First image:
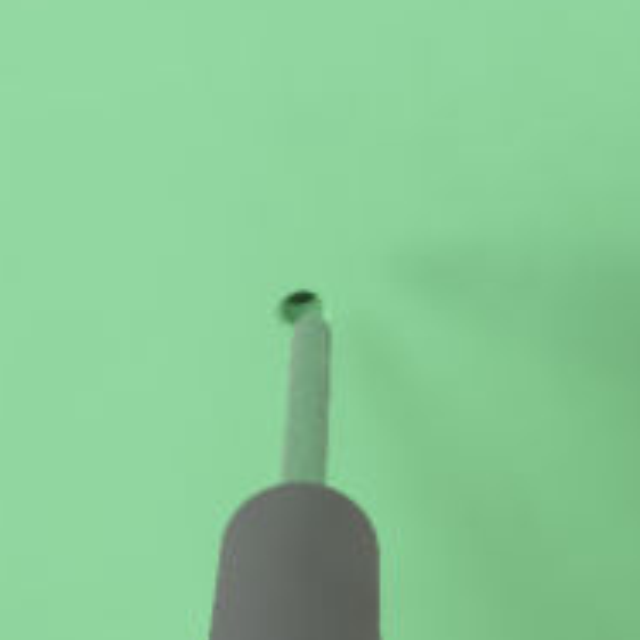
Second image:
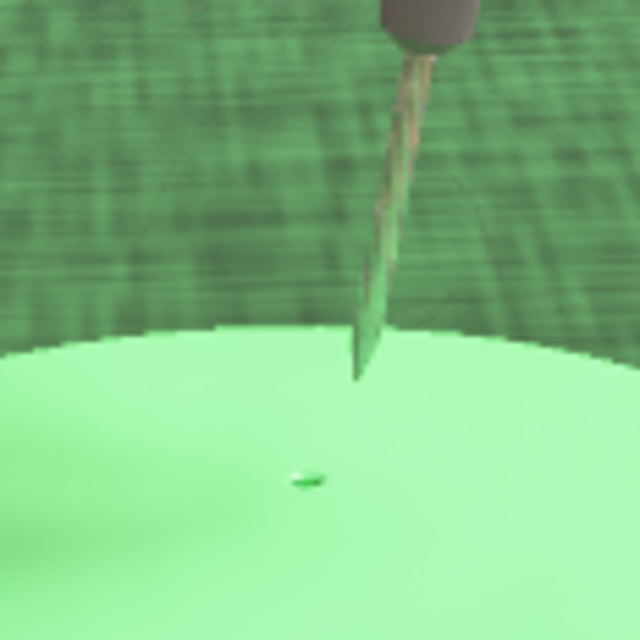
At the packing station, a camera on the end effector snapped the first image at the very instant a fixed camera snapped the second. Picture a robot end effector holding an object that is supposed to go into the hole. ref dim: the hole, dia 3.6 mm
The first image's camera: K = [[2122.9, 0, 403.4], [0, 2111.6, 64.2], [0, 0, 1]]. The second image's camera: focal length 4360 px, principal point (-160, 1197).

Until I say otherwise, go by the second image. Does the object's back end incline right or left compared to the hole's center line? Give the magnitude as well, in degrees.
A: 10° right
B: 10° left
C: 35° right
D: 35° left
A
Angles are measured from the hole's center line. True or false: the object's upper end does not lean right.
false
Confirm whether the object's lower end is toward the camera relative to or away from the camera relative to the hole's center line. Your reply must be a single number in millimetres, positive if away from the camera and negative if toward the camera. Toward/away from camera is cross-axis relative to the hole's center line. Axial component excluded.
-6
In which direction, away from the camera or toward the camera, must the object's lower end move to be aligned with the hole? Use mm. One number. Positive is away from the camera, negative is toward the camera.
6
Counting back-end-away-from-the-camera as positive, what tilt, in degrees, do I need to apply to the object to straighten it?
4 degrees
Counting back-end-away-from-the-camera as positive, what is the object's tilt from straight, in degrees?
-4 degrees
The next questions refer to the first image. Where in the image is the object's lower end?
(313, 311)
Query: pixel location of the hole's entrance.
(303, 313)
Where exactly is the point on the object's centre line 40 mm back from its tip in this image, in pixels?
(299, 564)
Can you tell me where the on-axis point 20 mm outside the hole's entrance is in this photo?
(321, 450)
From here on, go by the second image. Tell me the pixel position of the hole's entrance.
(306, 479)
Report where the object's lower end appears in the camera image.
(356, 381)
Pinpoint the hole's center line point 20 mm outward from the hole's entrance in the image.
(305, 300)
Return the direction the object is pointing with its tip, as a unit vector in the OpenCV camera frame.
[-0.12, 0.82, 0.56]
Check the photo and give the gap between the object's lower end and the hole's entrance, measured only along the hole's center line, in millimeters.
13 mm
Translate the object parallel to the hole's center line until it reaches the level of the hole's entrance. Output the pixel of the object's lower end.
(356, 498)
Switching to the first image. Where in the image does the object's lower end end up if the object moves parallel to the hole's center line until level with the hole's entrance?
(301, 228)
